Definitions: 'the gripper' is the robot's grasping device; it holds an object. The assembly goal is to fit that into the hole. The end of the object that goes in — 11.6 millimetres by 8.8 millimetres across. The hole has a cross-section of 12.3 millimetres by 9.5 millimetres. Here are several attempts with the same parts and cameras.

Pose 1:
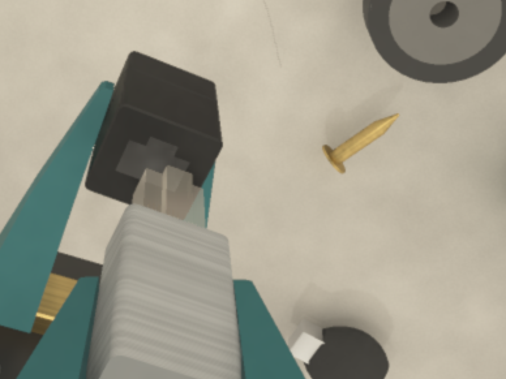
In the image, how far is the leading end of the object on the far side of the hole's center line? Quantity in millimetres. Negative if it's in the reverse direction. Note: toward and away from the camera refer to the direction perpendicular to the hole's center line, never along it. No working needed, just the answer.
4
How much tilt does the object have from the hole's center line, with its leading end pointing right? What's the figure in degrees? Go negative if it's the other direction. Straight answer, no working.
0
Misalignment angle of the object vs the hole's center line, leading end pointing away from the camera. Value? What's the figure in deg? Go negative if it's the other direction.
-1
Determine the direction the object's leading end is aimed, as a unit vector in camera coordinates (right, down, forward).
[0.02, -0.42, 0.91]
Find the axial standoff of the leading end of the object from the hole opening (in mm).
2 mm

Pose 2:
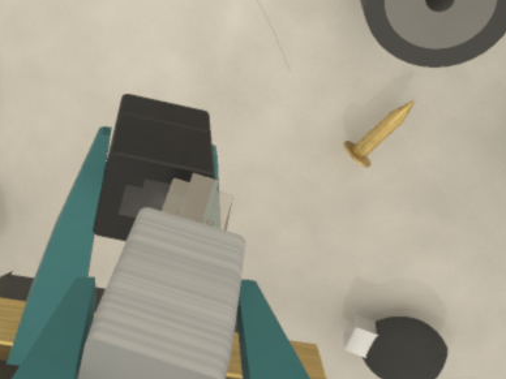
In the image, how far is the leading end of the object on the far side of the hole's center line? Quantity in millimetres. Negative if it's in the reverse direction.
-4
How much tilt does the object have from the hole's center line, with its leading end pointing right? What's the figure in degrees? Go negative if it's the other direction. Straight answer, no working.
10
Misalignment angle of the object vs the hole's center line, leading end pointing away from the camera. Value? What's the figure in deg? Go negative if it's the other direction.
3
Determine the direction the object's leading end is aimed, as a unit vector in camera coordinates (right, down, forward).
[0.20, -0.34, 0.92]
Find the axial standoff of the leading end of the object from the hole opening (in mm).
4 mm

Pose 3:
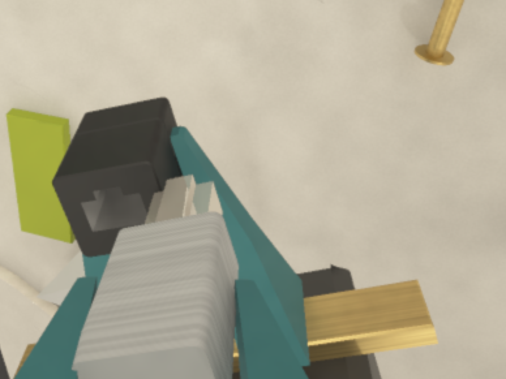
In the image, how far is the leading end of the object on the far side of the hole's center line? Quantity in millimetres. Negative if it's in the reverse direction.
-7
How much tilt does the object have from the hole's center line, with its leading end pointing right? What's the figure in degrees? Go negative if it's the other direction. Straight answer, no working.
3
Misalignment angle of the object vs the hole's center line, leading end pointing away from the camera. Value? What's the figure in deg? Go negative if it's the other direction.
6
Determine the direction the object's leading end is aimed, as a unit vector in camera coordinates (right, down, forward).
[0.14, -0.33, 0.93]
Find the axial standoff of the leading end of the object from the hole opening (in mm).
1 mm

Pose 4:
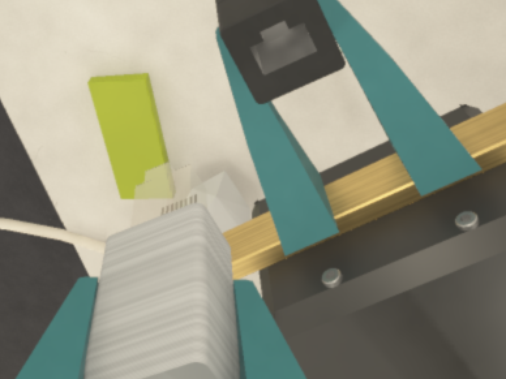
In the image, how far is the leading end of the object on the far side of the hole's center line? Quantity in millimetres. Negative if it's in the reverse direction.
14
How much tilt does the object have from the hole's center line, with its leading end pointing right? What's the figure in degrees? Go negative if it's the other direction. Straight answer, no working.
1
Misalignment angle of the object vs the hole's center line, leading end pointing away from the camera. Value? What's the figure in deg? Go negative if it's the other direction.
-2
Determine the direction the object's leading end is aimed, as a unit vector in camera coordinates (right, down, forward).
[0.03, -0.45, 0.89]
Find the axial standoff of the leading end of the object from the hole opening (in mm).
24 mm

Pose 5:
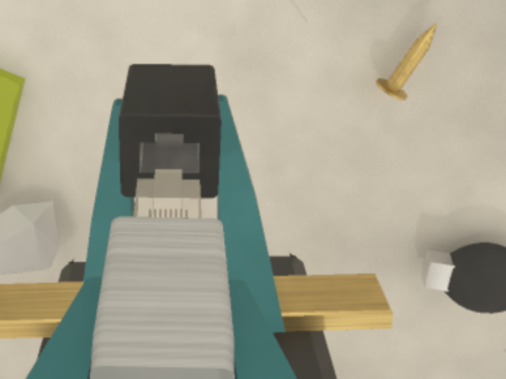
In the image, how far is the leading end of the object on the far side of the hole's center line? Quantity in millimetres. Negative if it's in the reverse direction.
0
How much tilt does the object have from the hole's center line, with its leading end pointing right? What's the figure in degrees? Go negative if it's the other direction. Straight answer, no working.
0
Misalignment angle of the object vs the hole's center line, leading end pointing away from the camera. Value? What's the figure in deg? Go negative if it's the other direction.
0
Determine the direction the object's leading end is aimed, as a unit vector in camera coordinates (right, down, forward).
[0.02, -0.40, 0.92]
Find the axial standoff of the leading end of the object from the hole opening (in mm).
13 mm

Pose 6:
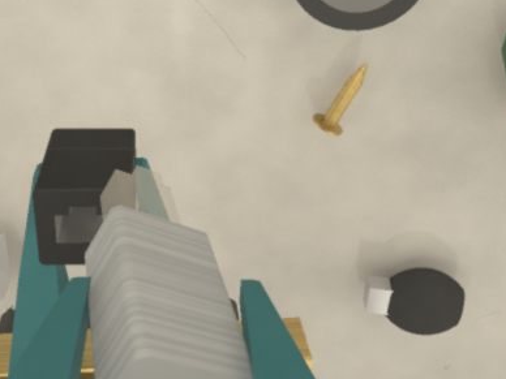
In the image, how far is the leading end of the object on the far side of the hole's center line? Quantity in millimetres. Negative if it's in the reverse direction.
-19
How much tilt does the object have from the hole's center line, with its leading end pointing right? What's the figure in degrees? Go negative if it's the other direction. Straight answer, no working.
-9
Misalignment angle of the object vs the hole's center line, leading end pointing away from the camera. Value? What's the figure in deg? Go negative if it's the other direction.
0
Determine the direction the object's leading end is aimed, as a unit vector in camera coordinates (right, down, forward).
[-0.17, -0.42, 0.89]
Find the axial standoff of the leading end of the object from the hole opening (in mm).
11 mm

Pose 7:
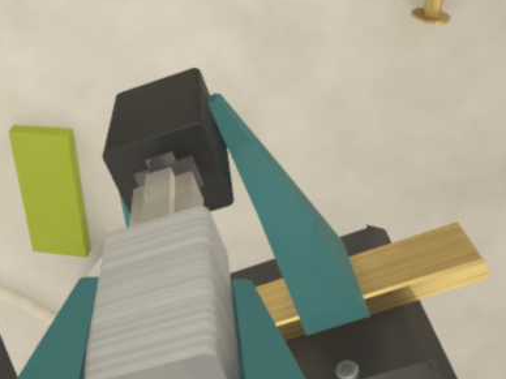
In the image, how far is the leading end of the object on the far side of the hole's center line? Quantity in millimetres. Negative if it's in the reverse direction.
0
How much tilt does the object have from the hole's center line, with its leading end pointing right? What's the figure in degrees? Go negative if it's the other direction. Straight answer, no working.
0
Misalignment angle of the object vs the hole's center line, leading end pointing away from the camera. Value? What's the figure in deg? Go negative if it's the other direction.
0
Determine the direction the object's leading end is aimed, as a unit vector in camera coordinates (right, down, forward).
[0.02, -0.40, 0.92]
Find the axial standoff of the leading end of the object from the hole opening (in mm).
5 mm

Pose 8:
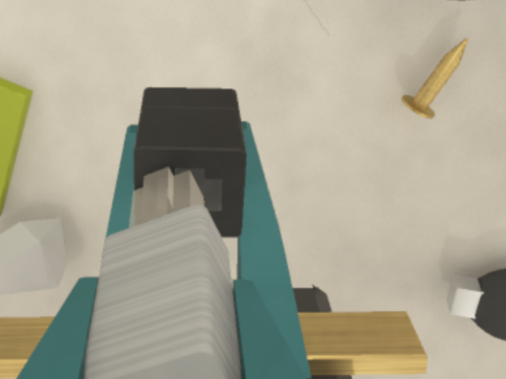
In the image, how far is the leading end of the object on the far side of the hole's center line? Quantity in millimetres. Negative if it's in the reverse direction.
0
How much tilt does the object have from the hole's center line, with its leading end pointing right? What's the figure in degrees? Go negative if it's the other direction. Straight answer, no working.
-1
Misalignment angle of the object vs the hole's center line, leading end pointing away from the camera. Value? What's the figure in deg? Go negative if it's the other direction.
0
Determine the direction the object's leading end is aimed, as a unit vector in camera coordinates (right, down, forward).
[0.02, -0.40, 0.92]
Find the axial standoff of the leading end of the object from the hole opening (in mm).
0 mm
